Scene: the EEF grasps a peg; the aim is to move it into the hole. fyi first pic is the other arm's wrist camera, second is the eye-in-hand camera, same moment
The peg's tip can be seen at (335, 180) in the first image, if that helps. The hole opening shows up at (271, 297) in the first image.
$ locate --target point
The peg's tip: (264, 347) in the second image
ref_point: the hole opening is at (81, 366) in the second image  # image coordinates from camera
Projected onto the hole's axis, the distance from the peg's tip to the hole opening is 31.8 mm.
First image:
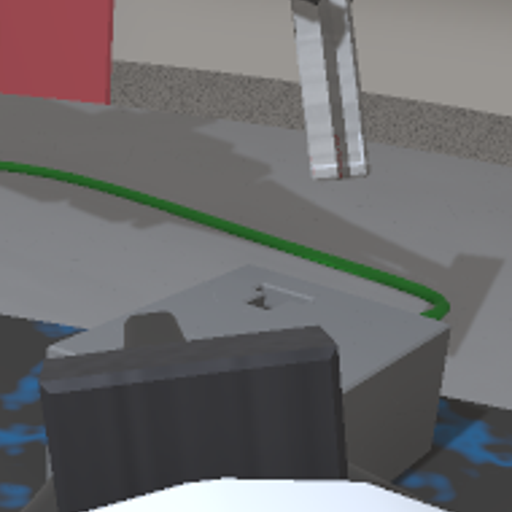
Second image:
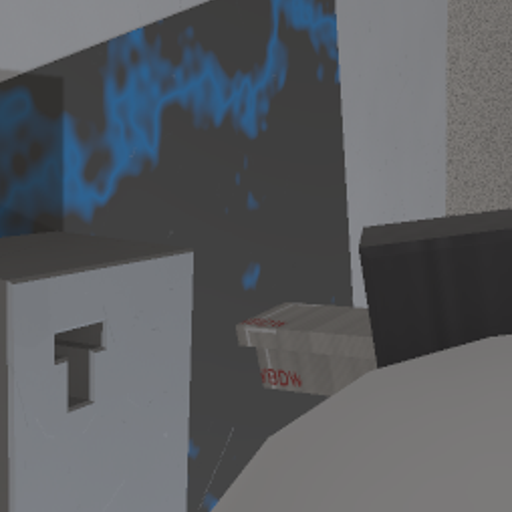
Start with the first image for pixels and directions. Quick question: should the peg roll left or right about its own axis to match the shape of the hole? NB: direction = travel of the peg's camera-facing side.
left
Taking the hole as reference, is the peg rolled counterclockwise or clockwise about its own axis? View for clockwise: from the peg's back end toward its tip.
counterclockwise
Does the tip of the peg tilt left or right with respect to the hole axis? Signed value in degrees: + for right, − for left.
12
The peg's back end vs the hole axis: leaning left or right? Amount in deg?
12° left
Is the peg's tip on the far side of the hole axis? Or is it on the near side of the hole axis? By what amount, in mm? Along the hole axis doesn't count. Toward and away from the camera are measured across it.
0.2 mm to the near side
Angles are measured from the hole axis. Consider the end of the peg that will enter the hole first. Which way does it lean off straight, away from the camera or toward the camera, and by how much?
Toward the camera, 14°
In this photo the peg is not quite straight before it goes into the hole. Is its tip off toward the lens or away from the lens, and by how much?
Toward the lens, 14°
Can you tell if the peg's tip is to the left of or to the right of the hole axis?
right
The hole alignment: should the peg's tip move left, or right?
left
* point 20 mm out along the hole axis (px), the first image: (278, 221)
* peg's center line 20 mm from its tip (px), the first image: (325, 98)
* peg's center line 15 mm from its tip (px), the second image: (325, 353)
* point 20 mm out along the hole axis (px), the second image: (177, 381)
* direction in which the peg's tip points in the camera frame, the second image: [-0.85, -0.08, 0.52]
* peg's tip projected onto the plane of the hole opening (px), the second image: (116, 326)
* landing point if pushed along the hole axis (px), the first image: (322, 303)
